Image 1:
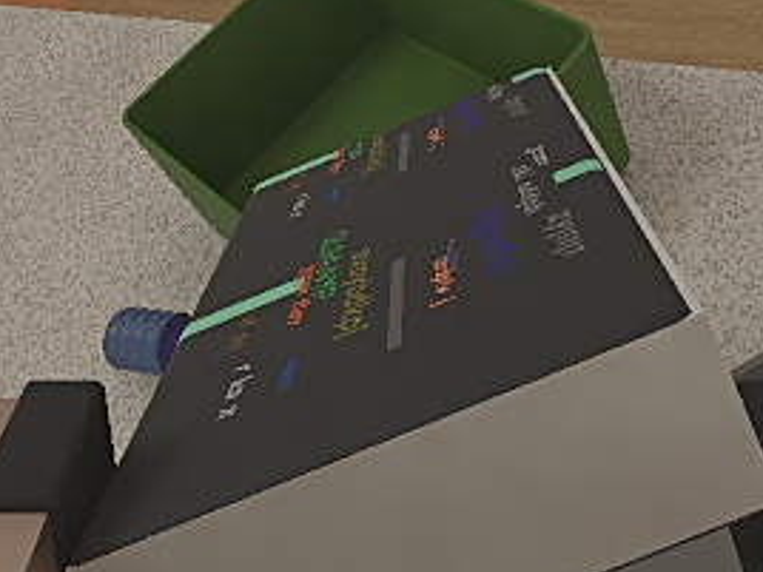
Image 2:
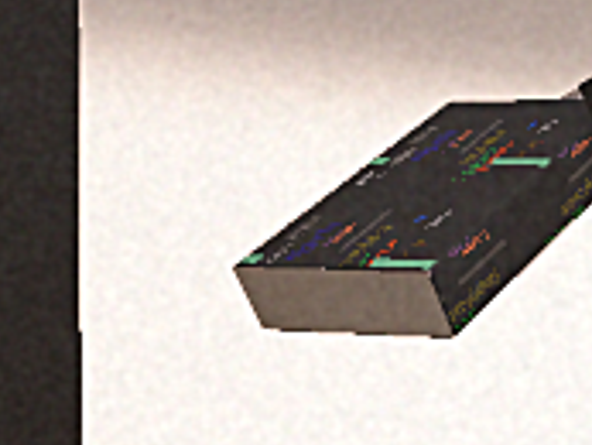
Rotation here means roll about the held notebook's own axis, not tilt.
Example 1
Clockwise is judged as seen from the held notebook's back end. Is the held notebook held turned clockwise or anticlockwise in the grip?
anticlockwise
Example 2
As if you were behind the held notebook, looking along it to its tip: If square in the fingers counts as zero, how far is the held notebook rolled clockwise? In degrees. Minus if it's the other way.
-23
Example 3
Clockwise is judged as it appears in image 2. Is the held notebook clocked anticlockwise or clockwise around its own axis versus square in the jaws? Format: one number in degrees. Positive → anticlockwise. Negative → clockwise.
-23
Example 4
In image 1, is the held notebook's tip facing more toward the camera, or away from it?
away
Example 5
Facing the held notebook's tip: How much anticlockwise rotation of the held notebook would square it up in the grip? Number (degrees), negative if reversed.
23
